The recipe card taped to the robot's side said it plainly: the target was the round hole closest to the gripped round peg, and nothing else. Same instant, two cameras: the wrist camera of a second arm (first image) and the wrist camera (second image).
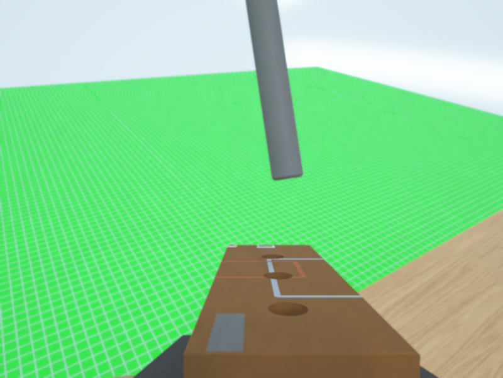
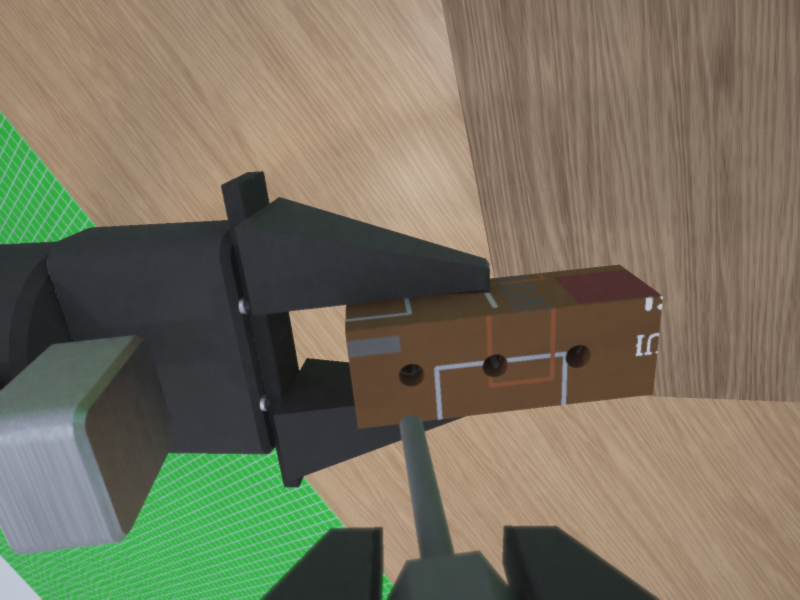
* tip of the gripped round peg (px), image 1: (287, 178)
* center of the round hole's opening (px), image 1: (288, 308)
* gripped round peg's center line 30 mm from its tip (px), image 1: (261, 5)
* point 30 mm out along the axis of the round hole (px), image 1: (288, 139)
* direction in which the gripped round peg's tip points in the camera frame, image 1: [0.15, 0.99, -0.01]
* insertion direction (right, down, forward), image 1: [0.00, 1.00, 0.01]
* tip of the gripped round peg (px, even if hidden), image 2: (411, 424)
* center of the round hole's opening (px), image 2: (411, 375)
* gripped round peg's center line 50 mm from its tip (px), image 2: (441, 576)
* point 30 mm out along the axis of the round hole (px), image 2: (423, 442)
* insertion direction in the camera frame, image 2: [-0.07, -0.38, 0.92]
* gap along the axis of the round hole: 22.9 mm
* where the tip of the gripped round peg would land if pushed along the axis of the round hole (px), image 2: (403, 375)
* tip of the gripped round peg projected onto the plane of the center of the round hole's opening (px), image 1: (287, 313)
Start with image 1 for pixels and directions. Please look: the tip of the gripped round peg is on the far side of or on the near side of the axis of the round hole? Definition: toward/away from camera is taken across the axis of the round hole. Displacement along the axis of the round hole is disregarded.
near side
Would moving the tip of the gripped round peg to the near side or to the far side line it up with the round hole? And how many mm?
far side, 2.3 mm
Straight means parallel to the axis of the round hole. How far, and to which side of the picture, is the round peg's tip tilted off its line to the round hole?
9° to the right
